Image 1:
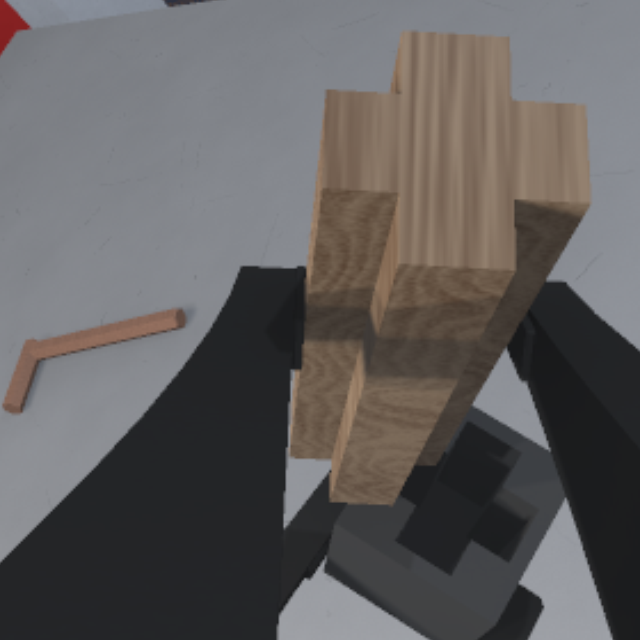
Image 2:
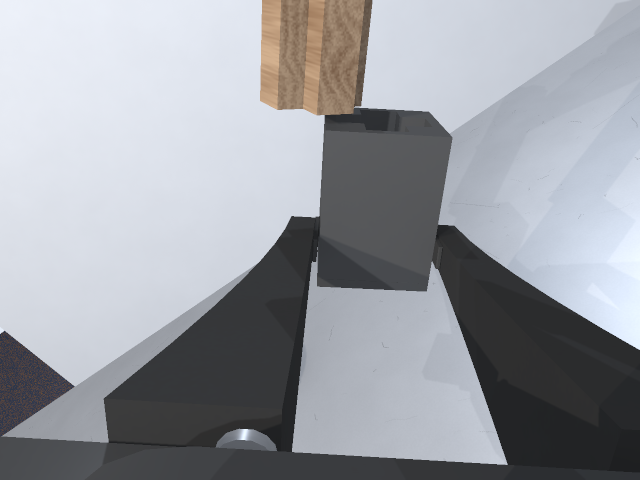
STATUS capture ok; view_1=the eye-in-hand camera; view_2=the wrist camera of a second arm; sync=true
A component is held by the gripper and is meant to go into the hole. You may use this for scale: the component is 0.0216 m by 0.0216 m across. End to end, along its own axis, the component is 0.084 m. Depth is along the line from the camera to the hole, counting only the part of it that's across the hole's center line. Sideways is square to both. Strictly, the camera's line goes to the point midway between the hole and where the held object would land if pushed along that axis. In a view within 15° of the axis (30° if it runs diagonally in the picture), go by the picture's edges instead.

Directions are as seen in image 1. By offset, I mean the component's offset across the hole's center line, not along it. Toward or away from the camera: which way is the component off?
Away from the camera
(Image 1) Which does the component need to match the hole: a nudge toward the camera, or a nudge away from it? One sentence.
It needs a nudge toward the camera.
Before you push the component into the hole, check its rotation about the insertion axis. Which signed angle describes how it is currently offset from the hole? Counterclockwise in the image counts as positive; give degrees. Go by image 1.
+30°
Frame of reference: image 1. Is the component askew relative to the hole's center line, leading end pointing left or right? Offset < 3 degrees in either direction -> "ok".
ok
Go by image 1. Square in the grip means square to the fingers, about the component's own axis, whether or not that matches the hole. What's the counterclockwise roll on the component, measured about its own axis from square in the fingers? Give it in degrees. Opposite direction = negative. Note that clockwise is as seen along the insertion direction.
0
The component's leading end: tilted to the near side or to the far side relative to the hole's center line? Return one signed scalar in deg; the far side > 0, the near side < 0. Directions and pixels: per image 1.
1
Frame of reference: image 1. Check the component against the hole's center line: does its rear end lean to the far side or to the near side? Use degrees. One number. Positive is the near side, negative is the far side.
1
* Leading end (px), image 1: [363, 431]
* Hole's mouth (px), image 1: [459, 496]
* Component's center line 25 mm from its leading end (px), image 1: [380, 378]
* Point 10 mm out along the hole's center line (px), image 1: [470, 478]
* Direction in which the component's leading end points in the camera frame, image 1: [-0.03, 0.37, 0.93]
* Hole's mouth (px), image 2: [382, 120]
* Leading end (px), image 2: [311, 103]
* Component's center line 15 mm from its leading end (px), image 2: [315, 33]
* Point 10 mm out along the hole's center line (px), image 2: [387, 75]
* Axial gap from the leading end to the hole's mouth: 0.0029 m
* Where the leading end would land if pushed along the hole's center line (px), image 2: [310, 116]
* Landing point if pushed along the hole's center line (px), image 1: [361, 437]
